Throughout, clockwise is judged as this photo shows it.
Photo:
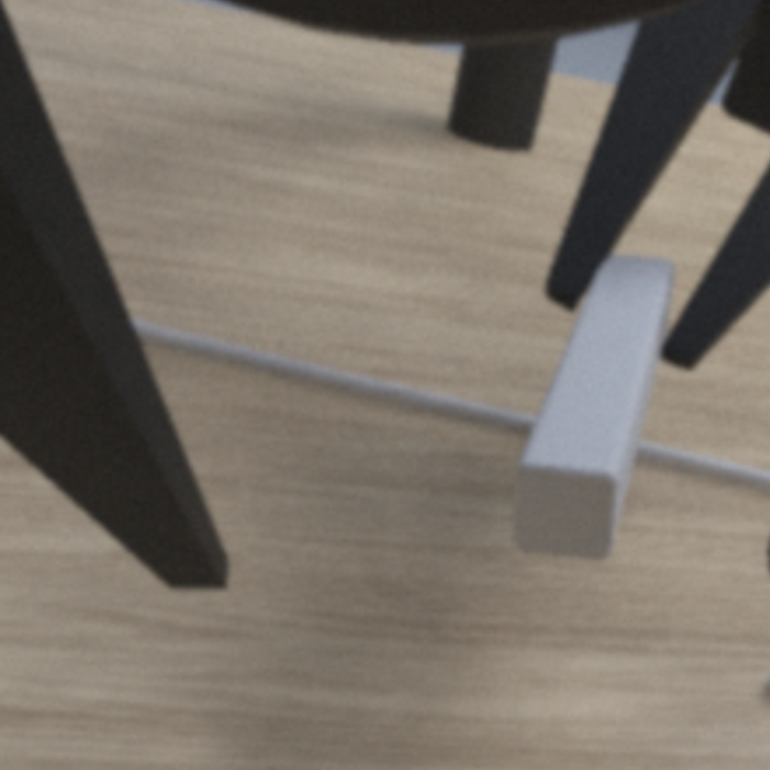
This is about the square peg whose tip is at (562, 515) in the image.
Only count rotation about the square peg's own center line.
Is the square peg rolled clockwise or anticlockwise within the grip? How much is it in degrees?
Anticlockwise, 19°
